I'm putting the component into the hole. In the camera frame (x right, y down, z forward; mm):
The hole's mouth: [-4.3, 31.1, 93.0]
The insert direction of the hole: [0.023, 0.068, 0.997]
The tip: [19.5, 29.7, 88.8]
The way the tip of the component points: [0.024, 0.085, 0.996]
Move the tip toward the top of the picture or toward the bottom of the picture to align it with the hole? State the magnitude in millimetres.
1.1 mm down
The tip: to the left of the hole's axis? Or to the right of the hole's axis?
Right
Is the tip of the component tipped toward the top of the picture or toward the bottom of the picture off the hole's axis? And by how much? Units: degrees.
1° down
